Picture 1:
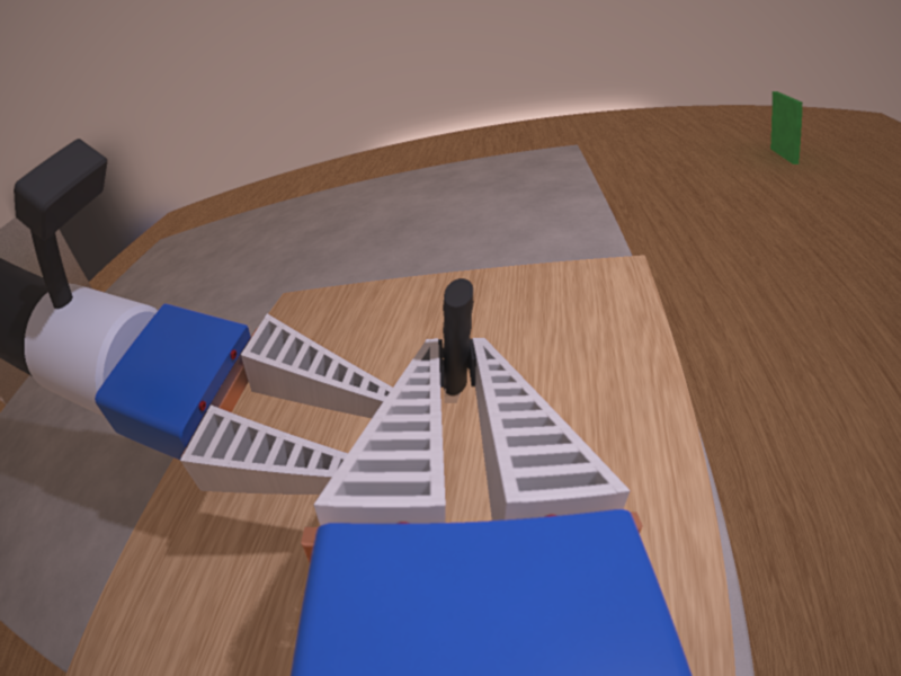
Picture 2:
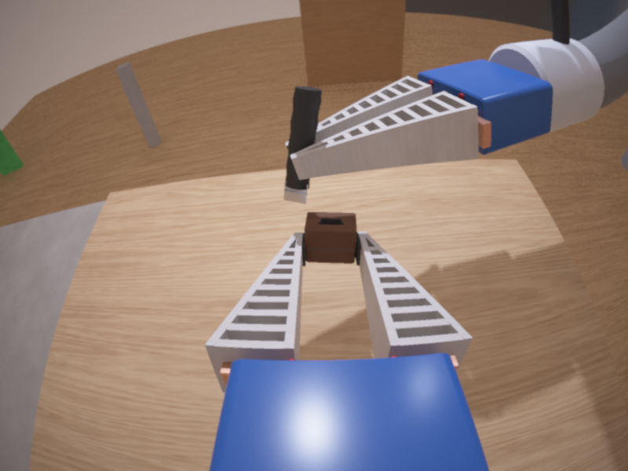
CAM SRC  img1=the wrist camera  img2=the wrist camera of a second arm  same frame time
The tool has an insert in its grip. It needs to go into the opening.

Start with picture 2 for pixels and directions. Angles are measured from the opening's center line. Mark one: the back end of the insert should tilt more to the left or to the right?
left

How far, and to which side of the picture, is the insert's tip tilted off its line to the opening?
8.3° to the left

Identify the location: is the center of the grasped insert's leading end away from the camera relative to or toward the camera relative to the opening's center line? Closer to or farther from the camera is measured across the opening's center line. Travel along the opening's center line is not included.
Away

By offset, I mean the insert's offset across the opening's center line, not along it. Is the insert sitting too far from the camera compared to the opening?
Yes

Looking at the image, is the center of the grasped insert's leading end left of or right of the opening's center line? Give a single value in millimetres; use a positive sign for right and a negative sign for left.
-20

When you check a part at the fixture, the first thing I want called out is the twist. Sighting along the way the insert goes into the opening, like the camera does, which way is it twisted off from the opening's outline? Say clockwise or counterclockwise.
clockwise

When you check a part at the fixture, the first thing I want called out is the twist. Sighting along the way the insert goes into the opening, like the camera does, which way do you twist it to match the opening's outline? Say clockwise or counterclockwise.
counterclockwise

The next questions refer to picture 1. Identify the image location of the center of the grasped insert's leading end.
(454, 393)

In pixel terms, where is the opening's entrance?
(404, 426)

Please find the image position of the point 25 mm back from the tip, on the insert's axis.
(456, 362)

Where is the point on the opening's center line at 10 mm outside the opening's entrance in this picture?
(403, 413)

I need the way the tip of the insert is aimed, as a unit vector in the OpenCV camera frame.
[-0.01, 0.61, 0.79]

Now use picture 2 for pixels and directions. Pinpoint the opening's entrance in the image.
(331, 221)

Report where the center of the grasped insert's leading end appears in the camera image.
(295, 200)

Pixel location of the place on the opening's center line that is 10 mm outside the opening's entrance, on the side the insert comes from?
(331, 206)

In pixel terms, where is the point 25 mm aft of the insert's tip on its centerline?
(299, 162)

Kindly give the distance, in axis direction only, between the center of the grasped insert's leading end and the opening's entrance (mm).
3

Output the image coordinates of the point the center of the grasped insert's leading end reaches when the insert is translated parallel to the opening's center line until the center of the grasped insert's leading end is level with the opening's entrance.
(295, 204)

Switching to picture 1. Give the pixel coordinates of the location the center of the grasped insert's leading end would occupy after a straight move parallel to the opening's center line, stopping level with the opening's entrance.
(454, 397)

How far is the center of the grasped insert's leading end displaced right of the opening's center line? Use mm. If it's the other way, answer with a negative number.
23

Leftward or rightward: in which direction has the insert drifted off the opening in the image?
Rightward

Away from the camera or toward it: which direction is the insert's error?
Away from the camera.

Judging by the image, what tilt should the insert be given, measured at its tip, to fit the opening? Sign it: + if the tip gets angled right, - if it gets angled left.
-1.8°

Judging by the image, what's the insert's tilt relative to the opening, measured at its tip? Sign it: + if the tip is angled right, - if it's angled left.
1.8°
